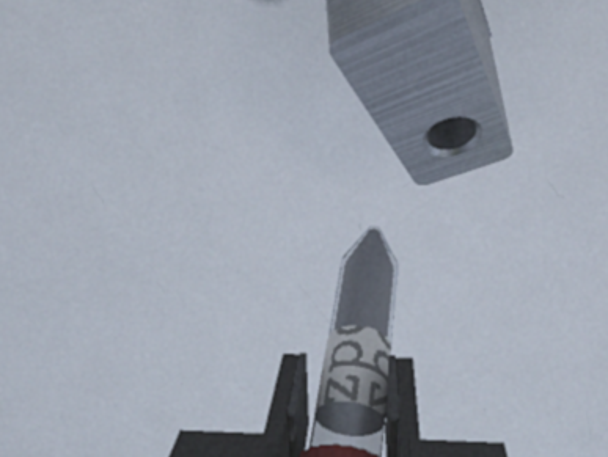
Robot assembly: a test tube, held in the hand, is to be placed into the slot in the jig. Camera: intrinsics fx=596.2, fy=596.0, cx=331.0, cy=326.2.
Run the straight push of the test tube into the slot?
No. Swing the test tube's tail end 7 degrees right and 17 degrees away from the camera, pivoting on its tip. Shift the test tube 22.3 mm right and 14.5 mm away from the camera. Then slide it straight in.

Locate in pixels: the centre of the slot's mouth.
[452, 137]

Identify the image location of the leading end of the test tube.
[374, 230]

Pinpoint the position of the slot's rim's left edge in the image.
[427, 142]

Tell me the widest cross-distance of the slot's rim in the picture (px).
52 px

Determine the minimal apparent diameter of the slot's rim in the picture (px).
32 px

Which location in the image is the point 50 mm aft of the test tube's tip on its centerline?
[349, 415]

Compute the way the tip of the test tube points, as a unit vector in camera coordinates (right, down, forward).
[0.13, -0.78, 0.61]

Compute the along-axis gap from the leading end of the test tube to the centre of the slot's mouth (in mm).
34.1 mm

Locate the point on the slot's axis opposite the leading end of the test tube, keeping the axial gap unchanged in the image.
[469, 246]

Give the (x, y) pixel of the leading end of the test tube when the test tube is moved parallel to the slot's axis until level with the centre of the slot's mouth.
[363, 116]

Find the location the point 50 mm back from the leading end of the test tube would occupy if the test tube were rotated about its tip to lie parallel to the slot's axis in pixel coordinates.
[394, 441]
